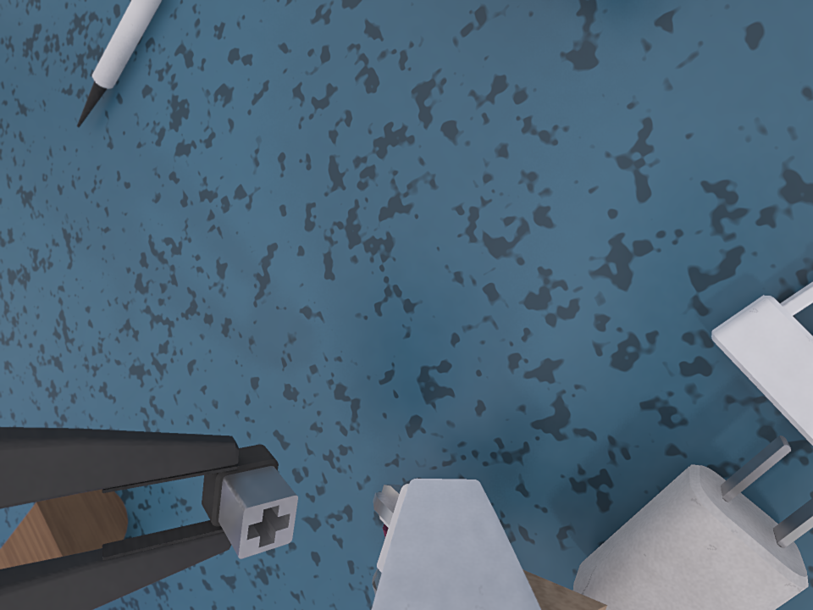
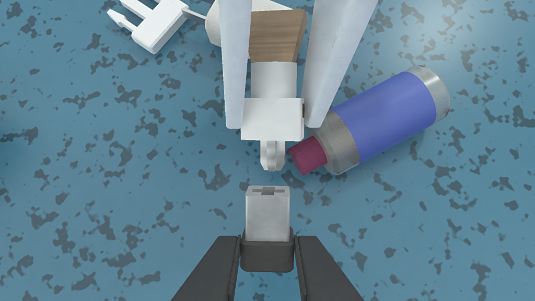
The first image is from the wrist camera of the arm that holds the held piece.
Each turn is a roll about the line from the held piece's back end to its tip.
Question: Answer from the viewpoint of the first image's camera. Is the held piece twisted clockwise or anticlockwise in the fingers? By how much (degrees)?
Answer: Clockwise, 20°
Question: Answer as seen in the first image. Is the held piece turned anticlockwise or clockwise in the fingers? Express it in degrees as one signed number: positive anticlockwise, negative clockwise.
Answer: -20
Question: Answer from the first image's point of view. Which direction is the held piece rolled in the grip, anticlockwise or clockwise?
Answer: Clockwise
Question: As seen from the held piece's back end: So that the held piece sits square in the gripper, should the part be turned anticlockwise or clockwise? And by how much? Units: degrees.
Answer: Anticlockwise, 20°
